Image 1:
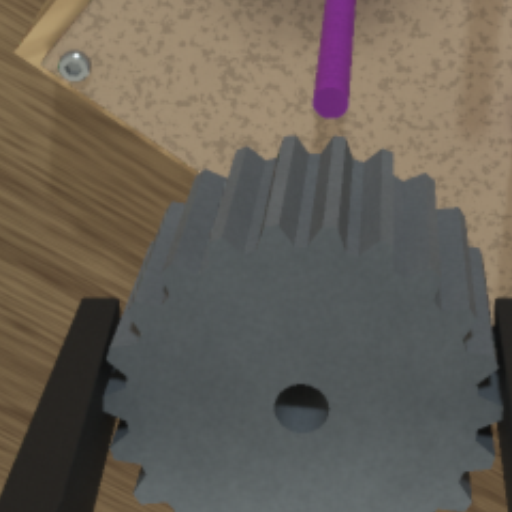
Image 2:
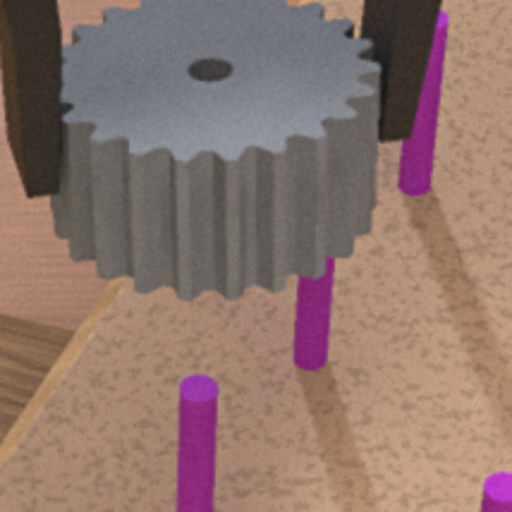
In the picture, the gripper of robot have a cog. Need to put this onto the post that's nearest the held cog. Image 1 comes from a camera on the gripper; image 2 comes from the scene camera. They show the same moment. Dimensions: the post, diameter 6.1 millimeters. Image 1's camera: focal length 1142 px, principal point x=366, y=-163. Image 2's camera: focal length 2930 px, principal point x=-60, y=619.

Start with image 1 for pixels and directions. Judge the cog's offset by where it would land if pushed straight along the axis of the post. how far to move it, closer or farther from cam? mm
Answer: closer, 4.0 mm
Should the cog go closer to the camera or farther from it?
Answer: Closer
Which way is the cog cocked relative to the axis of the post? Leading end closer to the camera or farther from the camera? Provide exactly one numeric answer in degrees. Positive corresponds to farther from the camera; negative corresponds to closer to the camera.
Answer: 8.4
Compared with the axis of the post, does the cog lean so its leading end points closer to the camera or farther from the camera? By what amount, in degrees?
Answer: farther, 8.4°
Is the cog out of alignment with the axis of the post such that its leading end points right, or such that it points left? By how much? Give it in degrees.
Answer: right, 0.8°
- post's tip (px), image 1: x=330, y=103
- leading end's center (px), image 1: x=315, y=294
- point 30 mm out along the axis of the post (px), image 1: x=319, y=218
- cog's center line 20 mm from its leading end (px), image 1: x=303, y=393
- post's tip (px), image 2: x=198, y=388
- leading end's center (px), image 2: x=212, y=207
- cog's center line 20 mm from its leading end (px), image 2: x=210, y=86
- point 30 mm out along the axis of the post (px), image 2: x=203, y=244
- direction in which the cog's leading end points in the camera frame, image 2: [0.08, 0.75, 0.66]
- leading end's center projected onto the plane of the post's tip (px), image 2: x=205, y=406
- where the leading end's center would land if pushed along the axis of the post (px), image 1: x=331, y=124
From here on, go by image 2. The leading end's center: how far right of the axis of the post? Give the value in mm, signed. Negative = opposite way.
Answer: 1.2
